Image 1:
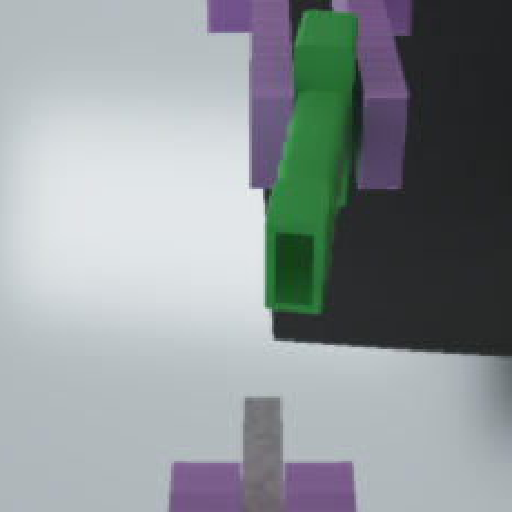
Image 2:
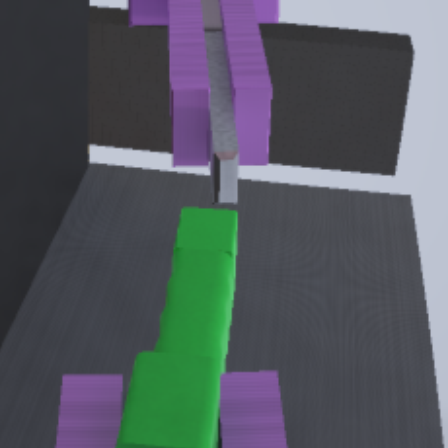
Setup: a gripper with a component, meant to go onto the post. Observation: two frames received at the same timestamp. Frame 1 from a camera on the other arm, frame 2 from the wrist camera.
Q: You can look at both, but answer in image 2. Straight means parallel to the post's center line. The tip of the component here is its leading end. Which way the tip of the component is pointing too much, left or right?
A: It points too much to the right.

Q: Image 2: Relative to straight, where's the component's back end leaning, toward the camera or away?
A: It's leaning toward the camera.

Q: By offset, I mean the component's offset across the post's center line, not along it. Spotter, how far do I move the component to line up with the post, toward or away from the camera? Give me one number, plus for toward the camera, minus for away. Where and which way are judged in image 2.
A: -6.0 mm

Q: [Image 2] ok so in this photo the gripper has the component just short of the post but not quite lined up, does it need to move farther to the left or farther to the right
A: farther to the right

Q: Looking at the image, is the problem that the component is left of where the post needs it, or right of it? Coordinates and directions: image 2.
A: It's left of it.
